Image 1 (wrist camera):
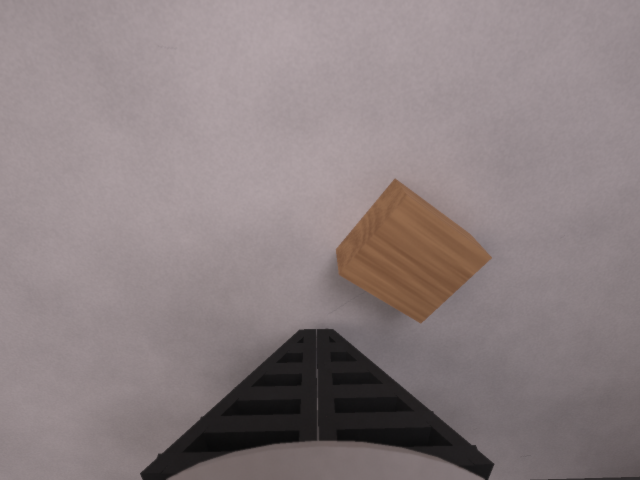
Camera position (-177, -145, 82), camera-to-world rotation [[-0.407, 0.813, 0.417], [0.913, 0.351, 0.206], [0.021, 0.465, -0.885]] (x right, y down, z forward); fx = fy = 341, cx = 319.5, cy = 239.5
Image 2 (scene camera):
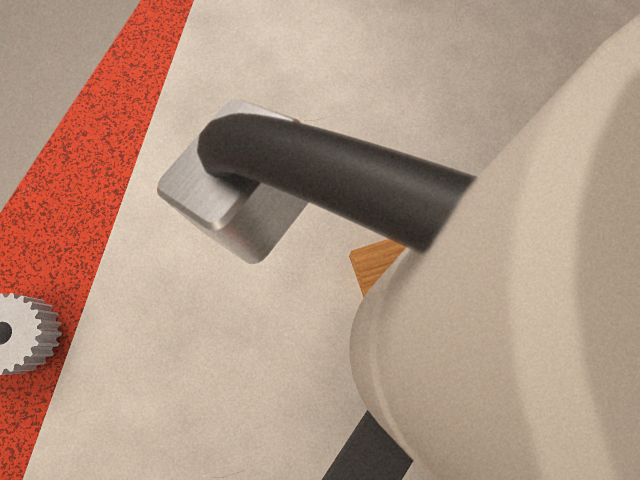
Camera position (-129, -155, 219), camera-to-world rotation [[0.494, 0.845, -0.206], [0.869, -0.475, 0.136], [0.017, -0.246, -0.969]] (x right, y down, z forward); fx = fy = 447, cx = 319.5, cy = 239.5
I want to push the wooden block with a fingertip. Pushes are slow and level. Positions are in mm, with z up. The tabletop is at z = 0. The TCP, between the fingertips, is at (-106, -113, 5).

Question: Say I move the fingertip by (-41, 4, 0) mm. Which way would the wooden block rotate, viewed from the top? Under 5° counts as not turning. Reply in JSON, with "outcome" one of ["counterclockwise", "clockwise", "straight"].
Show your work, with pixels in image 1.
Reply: The push goes from (316, 348) to (395, 244).
In image 1, it goes mostly up.
The center of mass is at (408, 253).
The push's line passes left of the center of mass.
Pushing up, left of the center of mass, turns it clockwise.
Answer: {"outcome": "clockwise"}

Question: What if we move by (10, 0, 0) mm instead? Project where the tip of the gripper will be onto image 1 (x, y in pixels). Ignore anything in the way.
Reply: (303, 369)

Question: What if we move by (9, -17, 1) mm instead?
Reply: (253, 354)

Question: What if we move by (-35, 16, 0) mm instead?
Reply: (423, 276)
